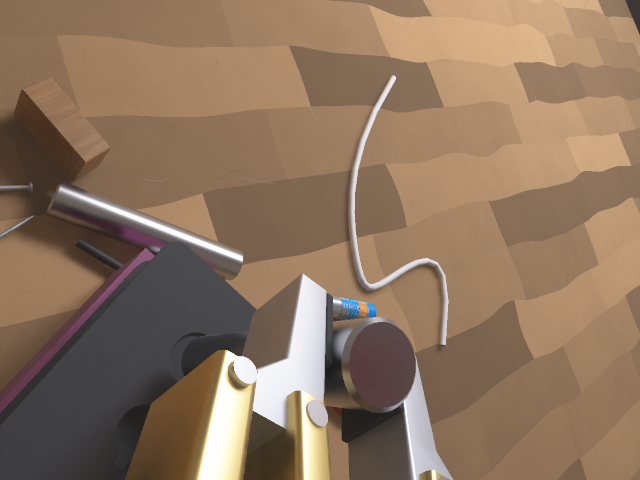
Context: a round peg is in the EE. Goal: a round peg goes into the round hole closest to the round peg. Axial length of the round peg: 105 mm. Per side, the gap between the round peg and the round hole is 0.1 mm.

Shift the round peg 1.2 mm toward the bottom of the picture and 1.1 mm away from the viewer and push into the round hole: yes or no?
No. That move goes the wrong way. Tilt the round peg's tail end 4.6° toward the top of the picture and 6.2° away from the viewer, pivoting on its tip. Move the round peg 1.2 mm toward the top of the picture and 1.1 mm away from the viewer. Then slide it straight in.
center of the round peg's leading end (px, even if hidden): (205, 361)
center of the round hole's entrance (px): (196, 360)
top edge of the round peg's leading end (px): (201, 338)
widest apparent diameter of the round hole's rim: 51 px
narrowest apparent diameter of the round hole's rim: 47 px
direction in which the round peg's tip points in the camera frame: [-0.52, 0.19, 0.83]
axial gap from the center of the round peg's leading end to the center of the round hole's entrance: 10.1 mm
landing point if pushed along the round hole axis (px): (194, 364)
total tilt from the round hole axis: 7.7°
